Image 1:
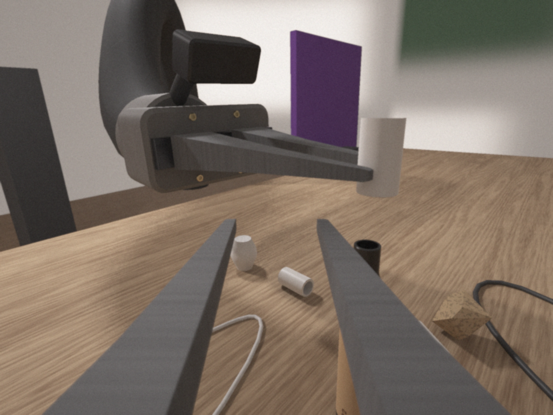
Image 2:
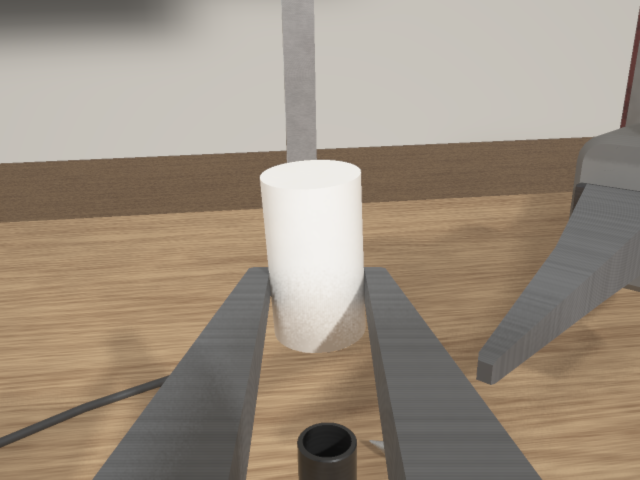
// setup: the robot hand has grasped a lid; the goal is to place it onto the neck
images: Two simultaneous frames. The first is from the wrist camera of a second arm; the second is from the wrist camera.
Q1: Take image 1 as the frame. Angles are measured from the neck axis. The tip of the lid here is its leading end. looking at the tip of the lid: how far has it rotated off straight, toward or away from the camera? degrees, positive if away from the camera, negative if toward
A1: -2°
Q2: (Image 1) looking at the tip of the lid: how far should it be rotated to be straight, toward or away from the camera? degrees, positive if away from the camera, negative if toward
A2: +2°
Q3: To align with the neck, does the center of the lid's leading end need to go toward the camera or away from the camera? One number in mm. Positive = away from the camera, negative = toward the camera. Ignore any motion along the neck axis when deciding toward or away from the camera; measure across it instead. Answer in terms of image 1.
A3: 0.1
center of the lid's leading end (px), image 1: [376, 192]
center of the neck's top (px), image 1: [367, 244]
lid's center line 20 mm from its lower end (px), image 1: [381, 144]
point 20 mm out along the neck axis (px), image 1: [370, 201]
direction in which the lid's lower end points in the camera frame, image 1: [0.00, 0.96, 0.28]
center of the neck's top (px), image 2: [327, 440]
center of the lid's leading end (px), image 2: [320, 329]
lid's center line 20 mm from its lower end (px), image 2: [313, 229]
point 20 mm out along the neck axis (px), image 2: [325, 353]
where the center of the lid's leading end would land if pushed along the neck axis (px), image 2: [321, 434]
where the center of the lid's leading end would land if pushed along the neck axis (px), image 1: [372, 245]
